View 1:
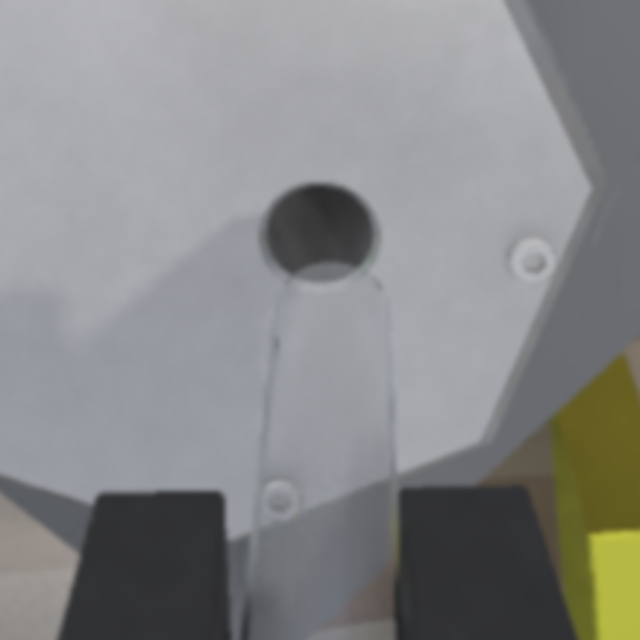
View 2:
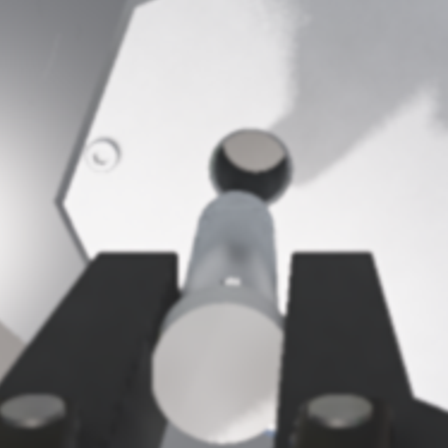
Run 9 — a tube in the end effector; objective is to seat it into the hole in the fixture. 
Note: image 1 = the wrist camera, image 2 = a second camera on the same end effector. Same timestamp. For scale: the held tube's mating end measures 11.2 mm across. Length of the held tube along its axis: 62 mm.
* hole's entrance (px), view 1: (319, 237)
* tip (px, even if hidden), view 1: (332, 310)
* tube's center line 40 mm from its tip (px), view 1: (322, 606)
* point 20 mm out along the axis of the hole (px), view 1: (319, 332)
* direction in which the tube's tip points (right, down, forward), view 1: [0.07, -0.29, 0.95]
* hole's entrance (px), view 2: (250, 169)
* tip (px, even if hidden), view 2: (236, 229)
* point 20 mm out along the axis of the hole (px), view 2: (245, 198)
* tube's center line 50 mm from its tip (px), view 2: (227, 335)
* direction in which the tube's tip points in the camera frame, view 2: [-0.05, -0.12, 0.99]
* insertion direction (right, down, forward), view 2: [-0.02, -0.15, 0.99]
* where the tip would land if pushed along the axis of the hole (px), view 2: (242, 194)
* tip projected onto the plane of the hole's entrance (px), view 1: (330, 204)
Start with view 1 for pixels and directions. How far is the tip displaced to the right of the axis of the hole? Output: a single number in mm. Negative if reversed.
+1
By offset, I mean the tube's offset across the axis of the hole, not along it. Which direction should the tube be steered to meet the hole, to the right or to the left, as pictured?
It should be steered to the left.
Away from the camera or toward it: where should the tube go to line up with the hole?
Away from it
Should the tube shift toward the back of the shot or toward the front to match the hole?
Toward the back
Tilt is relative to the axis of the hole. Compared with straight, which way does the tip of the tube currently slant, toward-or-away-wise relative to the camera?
Toward the camera
